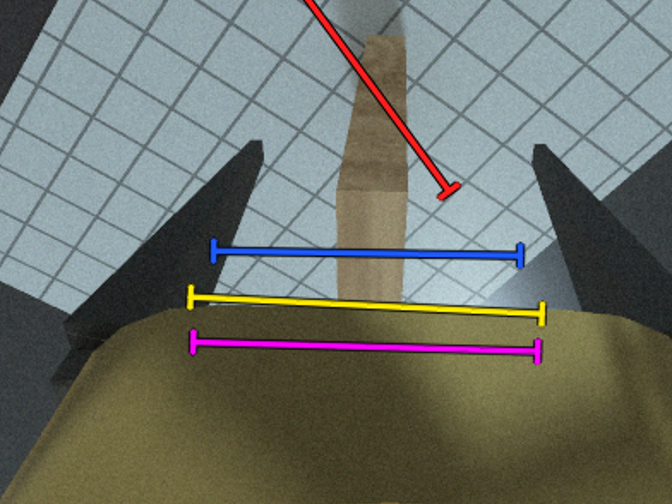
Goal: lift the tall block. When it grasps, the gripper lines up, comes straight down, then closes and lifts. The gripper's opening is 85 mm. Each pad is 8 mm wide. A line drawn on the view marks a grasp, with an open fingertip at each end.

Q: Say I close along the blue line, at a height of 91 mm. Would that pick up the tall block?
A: Yes.
